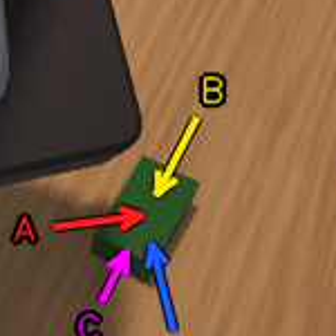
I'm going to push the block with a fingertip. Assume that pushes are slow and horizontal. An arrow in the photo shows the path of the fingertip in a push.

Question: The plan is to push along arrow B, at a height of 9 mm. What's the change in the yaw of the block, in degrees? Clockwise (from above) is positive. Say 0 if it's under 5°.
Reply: 0
